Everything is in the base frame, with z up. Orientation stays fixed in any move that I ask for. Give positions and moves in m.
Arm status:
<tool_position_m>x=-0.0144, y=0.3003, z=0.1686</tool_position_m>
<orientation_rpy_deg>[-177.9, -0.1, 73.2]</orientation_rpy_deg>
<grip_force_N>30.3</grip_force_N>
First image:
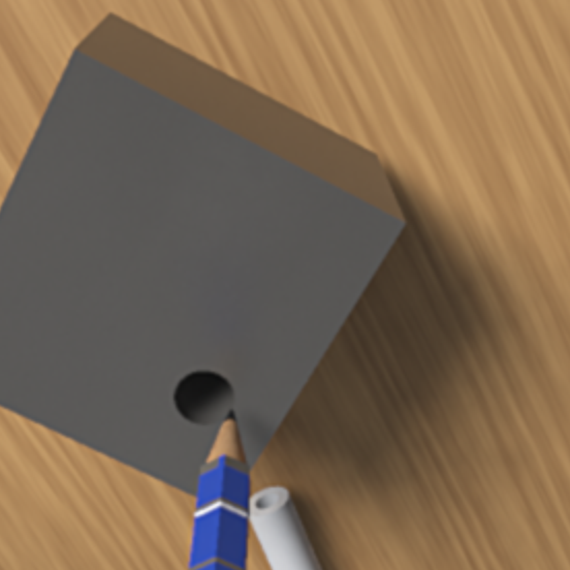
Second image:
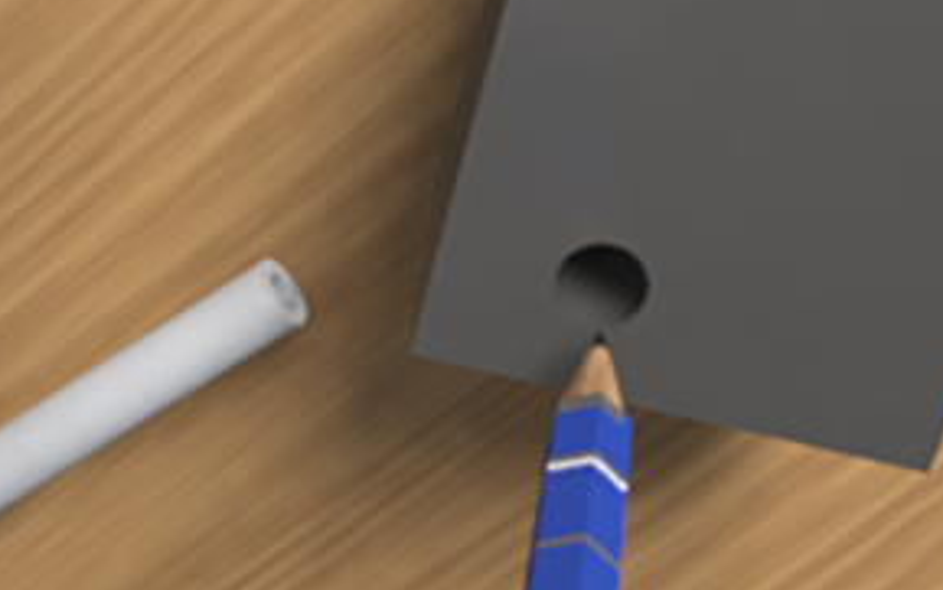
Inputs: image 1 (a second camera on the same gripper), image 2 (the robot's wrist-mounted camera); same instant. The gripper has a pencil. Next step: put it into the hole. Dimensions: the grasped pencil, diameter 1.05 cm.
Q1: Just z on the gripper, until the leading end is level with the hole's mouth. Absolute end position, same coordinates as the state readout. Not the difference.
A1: x=-0.0144, y=0.3003, z=0.1656

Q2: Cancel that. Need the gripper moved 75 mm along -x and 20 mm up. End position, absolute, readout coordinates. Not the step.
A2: x=-0.0894, y=0.3003, z=0.1886
